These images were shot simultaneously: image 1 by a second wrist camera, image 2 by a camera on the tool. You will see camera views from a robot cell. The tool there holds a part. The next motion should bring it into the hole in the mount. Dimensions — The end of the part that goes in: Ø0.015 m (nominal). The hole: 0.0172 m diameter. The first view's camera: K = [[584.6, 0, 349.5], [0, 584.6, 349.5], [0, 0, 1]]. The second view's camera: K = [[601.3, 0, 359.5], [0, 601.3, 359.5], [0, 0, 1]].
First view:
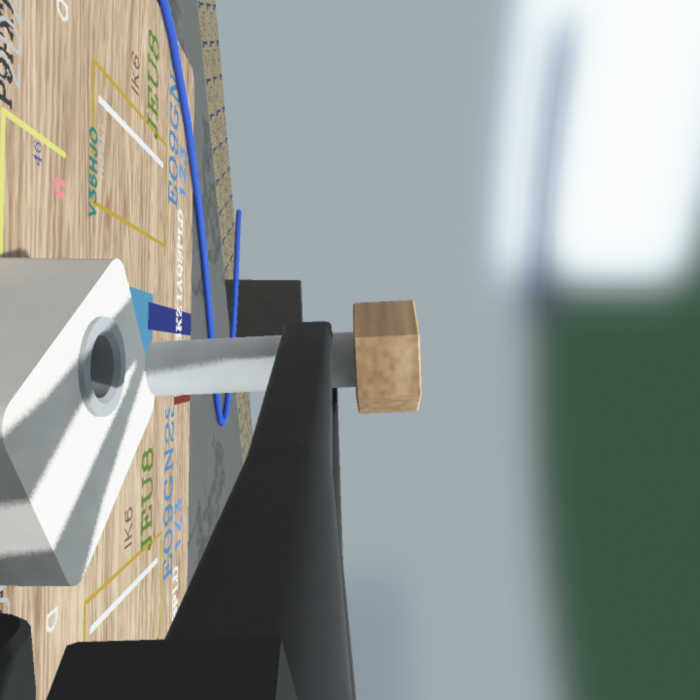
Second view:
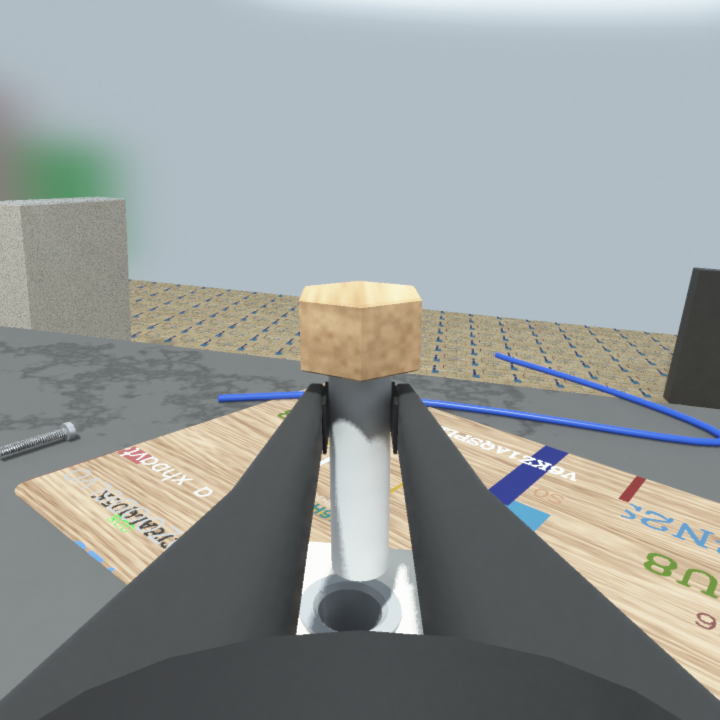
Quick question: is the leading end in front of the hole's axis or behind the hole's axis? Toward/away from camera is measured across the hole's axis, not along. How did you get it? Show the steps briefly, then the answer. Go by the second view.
The second view: leading end at (359, 562), hole at (350, 605)
The first view: leading end at (155, 368), hole at (106, 366)
Let g be the gap along the axis, d the offset away from the second view's camera, and s the offset to the right in the second view
s ≈ 1.5 mm
In the second view it looks 10.6 mm out along the axis: 0.77 g + 0.63 d = 10.6
In the first view it looks 0.4 mm across the axis (down is positive): -0.6 d + 0.8 s = 0.4
Solving: g = 12.7 mm, d = 1.3 mm
=> behind
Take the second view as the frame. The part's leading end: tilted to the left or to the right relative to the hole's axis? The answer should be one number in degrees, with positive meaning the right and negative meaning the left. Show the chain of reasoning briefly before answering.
Leading end at (359, 562)
50 mm back along its center line: (359, 382)
If it were straight, that would be at (374, 383)
The difference has a component of 14.8 px to the left
At about 4.21 px/mm, that's 14.8 / 4.21 = 3.5 mm
Its back end leans asin(3.5 / 50) = 4° that way, so its leading end points to the right
=> 4
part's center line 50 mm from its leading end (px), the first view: (336, 360)
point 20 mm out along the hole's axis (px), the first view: (180, 367)
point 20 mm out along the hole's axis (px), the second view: (355, 541)
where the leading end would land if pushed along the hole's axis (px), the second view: (356, 603)
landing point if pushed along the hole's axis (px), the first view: (109, 368)
